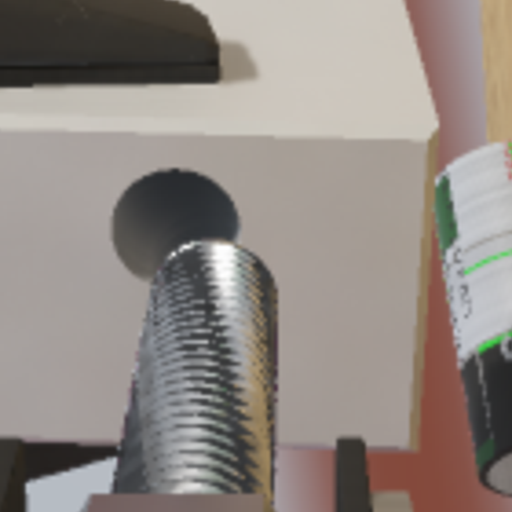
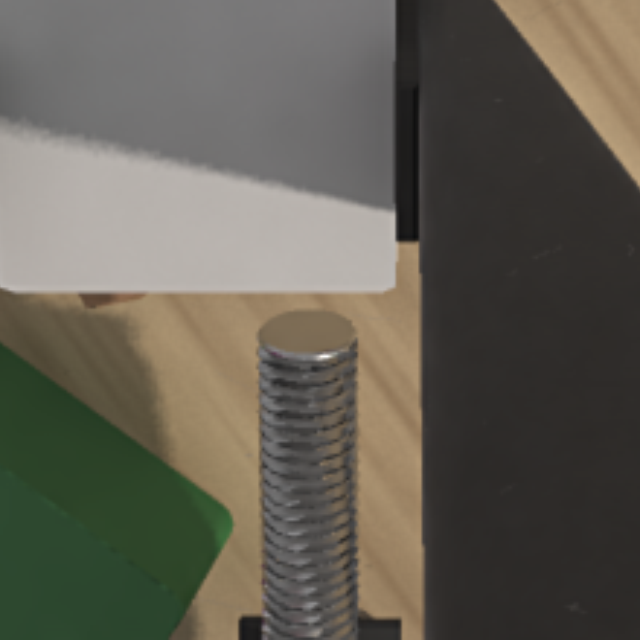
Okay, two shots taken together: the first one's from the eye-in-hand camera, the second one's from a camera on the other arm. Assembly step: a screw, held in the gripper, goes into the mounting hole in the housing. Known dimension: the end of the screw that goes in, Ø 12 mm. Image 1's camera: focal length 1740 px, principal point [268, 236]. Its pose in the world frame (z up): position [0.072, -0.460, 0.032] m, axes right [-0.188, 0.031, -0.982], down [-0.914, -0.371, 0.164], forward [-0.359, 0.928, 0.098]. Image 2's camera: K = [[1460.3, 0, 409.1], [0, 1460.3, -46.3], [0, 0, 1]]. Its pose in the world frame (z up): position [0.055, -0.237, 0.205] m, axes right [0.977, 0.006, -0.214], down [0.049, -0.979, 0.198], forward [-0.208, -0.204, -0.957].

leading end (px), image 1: [214, 296]
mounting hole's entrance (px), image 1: [175, 230]
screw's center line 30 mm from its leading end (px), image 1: [197, 455]
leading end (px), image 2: [307, 330]
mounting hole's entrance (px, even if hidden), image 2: [292, 193]
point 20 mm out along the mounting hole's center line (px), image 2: [296, 358]
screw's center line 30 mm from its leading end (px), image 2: [310, 558]
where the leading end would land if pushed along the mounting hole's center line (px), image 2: [305, 177]
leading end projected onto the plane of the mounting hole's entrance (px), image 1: [220, 222]
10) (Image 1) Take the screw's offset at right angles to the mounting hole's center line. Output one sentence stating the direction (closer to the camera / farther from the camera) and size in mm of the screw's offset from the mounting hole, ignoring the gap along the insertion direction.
The screw is 1 mm closer to the camera.
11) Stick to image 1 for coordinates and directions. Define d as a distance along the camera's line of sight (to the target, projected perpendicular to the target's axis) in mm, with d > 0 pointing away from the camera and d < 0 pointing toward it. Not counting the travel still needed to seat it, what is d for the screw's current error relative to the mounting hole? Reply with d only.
-1
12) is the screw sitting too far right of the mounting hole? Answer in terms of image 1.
yes
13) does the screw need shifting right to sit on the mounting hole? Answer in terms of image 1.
no
